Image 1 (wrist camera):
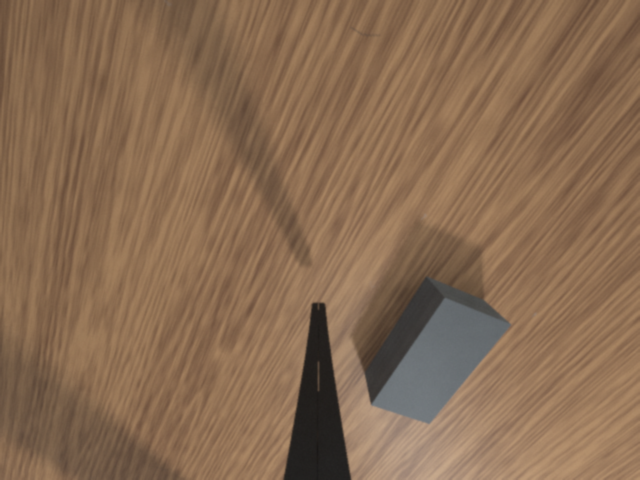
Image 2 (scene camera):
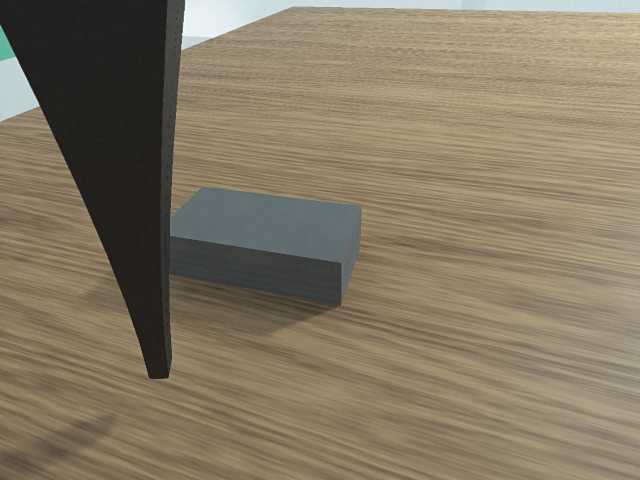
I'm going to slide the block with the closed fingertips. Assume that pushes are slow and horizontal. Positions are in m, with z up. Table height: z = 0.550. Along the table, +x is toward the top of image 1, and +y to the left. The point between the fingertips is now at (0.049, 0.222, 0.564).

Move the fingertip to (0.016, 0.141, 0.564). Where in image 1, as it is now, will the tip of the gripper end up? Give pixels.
(455, 352)

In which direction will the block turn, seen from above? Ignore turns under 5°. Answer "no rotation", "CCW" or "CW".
CW
